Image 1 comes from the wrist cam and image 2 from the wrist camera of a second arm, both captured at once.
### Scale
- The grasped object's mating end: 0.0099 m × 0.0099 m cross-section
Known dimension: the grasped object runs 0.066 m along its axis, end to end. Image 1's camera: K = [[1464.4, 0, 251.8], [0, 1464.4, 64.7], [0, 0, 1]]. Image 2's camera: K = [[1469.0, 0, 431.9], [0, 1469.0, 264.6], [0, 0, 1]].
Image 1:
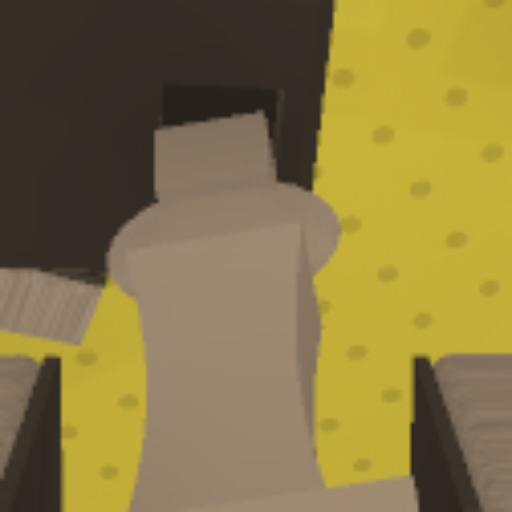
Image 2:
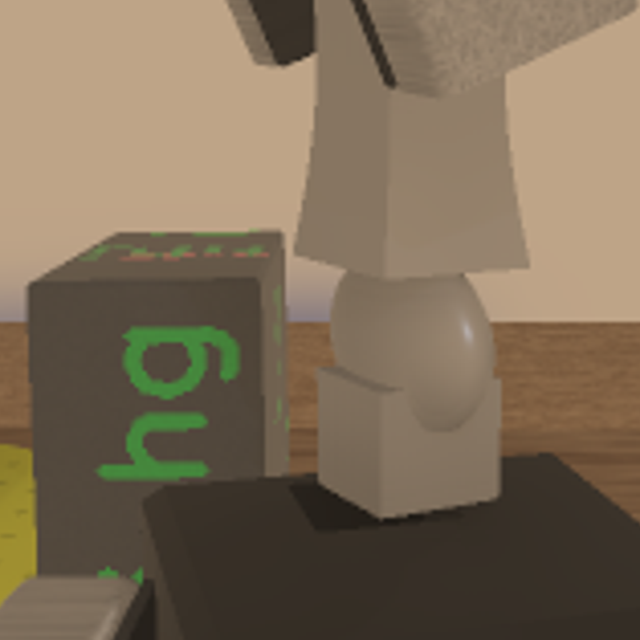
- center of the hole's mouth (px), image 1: (220, 135)
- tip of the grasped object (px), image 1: (219, 161)
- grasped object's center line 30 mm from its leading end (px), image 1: (232, 406)
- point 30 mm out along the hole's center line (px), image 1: (219, 373)
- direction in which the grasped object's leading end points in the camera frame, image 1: [-0.05, -0.56, 0.83]
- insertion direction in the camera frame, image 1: [-0.02, -0.55, 0.84]
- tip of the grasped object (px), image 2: (407, 492)
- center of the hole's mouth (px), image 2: (373, 500)
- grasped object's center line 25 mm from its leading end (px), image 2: (408, 154)
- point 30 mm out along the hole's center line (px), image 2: (372, 91)
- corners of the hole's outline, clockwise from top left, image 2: (286, 484), (423, 472), (465, 518), (316, 533)
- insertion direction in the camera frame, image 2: [0.00, 0.98, 0.17]
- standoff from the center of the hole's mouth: 0.4 mm
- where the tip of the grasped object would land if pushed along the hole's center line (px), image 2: (407, 497)
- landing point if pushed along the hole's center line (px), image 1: (219, 158)

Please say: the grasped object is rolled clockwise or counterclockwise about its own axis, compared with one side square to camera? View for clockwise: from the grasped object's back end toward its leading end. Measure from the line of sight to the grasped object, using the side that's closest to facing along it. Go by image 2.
counterclockwise

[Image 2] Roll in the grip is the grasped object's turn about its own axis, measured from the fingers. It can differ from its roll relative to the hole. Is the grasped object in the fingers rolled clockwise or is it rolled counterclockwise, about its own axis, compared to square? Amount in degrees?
counterclockwise, 10°

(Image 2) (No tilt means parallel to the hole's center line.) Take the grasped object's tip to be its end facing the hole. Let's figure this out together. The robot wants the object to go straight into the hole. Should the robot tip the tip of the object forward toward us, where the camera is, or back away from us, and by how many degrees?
Back away from us, 2 degrees.

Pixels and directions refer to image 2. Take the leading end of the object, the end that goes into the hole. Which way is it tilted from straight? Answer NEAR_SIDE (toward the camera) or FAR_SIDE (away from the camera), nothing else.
NEAR_SIDE

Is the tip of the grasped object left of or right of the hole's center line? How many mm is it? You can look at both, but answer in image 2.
right, 2.5 mm

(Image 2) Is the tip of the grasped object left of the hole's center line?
no

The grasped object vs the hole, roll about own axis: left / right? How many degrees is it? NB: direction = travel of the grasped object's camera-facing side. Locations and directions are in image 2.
right, 14°

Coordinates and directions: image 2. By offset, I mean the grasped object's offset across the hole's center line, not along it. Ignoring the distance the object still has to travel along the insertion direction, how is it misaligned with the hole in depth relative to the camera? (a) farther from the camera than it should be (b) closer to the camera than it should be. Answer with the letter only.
a

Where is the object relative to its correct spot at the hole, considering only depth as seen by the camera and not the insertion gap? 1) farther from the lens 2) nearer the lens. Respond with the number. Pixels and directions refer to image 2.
1
